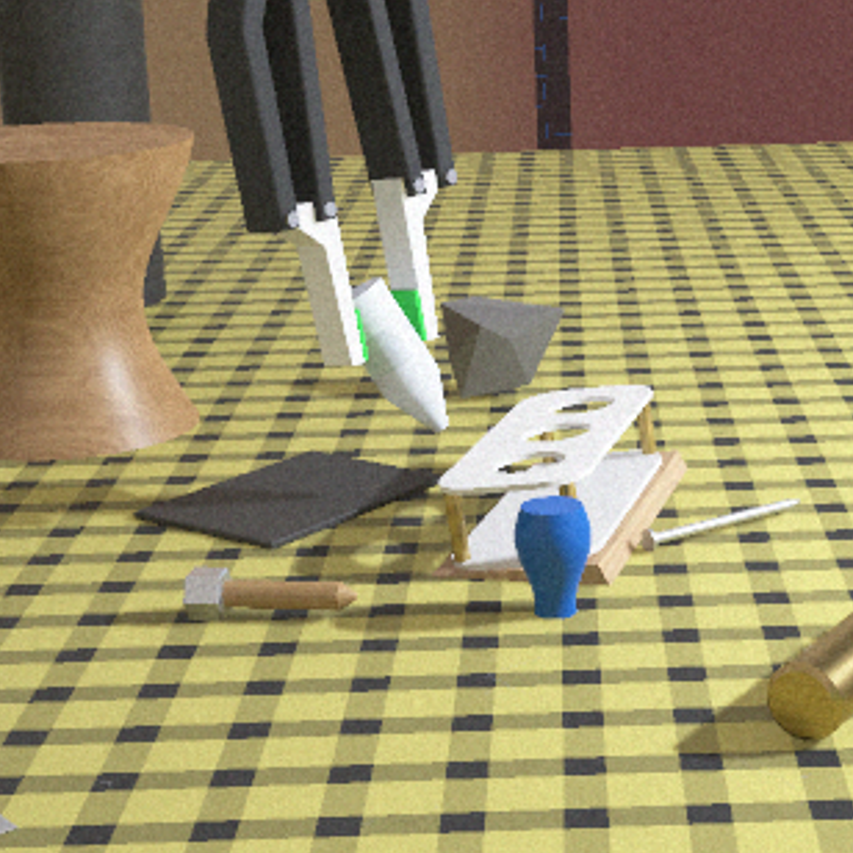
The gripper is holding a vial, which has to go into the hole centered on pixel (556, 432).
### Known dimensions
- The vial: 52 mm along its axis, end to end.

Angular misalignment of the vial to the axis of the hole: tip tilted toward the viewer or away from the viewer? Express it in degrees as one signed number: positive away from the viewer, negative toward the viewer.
2
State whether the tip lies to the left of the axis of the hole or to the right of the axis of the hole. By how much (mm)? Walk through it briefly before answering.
Tip at (441, 428), hole at (556, 432)
Gap along the axis ≈ 2.9 mm
Pushed straight in, it lands at (443, 436)
Its miss has a component of 112.8 px to the left
Scale that way ≈ 3.09 px/mm
Offset = 112.8 / 3.09 = 36.5 mm
Answer: 36.5 mm left
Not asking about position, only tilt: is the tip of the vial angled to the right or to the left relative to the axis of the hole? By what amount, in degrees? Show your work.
Tip at (441, 428)
50 mm back along its center line: (357, 300)
If it were straight, that would be at (415, 277)
The difference has a component of 60.4 px to the left
At about 3.13 px/mm, that's 60.4 / 3.13 = 19.3 mm
Its tail end leans asin(19.3 / 50) = 23° that way, so its tip points to the right
Answer: 23° right
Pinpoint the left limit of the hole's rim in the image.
(522, 437)
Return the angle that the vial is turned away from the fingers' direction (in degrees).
23
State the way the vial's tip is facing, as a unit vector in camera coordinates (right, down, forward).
[0.51, 0.80, 0.32]
